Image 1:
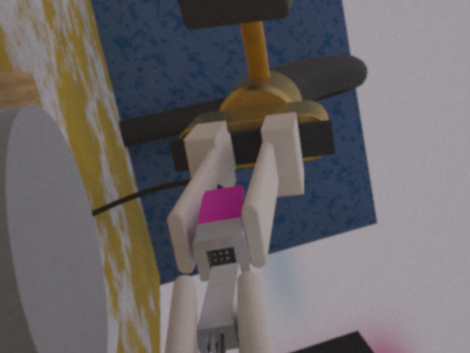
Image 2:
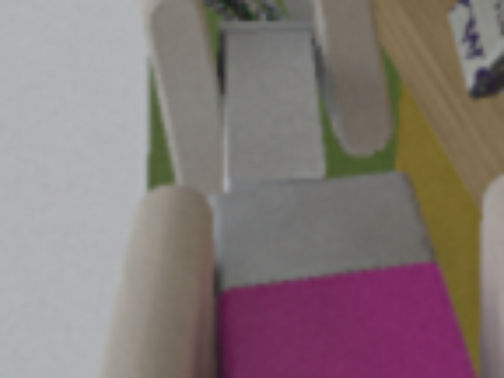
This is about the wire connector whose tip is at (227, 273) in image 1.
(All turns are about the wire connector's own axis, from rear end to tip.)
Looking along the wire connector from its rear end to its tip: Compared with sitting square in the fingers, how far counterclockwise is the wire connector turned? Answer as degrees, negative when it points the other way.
12
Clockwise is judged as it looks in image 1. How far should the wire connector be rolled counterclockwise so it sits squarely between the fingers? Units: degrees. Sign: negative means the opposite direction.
-12
